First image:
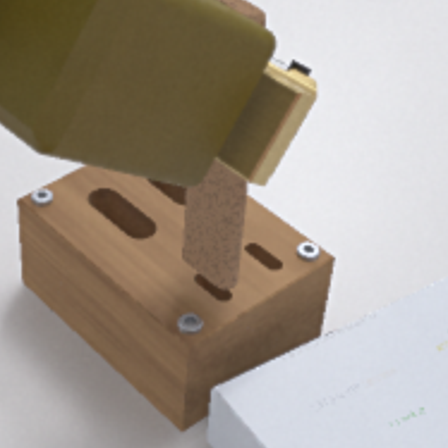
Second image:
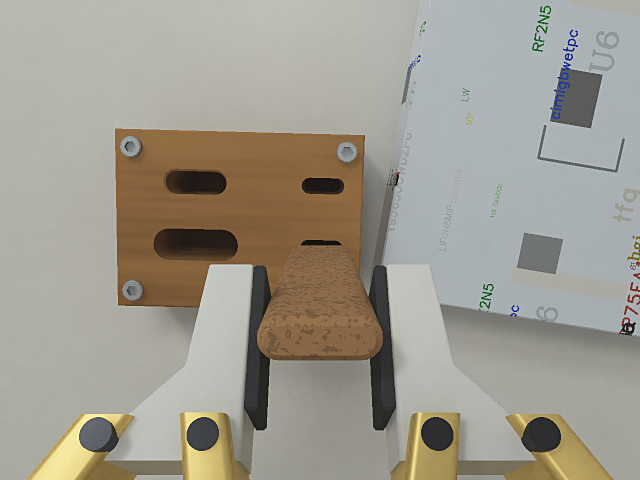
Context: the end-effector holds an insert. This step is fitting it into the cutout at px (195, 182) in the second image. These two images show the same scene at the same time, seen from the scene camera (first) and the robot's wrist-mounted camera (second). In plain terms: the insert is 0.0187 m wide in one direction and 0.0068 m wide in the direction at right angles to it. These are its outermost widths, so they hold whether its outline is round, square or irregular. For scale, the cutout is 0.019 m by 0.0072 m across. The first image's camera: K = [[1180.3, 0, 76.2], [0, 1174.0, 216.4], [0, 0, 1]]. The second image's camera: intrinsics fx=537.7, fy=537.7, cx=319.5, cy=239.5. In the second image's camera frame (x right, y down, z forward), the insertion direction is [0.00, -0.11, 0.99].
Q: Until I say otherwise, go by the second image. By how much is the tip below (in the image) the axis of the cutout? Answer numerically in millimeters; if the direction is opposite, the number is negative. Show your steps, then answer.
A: Tip at [320, 255], cutout at [195, 182]
Gap along the axis ≈ 6.6 mm
Pushed straight in, it lands at [320, 252]
Its miss has a component of 70.1 px down in the image
Scale that way ≈ 3.18 px/mm
Offset = 70.1 / 3.18 = 22.0 mm
=> 22.0
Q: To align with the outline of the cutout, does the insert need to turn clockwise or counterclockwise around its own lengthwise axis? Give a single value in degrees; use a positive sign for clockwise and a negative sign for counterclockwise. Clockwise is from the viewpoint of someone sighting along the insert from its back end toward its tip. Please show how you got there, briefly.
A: Across its tip, its midline runs from [293, 255] to [346, 255]
Matched to the cutout, that would run from [293, 255] to [346, 256]
So it's rolled about 1° counterclockwise
=> 1
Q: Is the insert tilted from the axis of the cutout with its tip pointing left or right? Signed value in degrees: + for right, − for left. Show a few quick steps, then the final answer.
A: Tip at [320, 255]
50 mm back along its center line: [320, 289]
If it were straight, that would be at [320, 289]
The difference has a component of 0.0 px left
At about 4.73 px/mm, that's 0.0 / 4.73 = 0.0 mm
Its back end leans asin(0.0 / 50) = 0° that way
=> 0
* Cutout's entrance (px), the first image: [171, 186]
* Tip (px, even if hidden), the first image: [209, 271]
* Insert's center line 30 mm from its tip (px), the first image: [216, 188]
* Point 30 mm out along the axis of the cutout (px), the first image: [175, 107]
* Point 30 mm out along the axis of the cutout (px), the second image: [168, 183]
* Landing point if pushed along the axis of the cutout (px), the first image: [207, 288]
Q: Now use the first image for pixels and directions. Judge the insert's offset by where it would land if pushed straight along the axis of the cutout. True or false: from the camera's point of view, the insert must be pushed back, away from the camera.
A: True
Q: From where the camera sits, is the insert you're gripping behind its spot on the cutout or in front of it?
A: In front
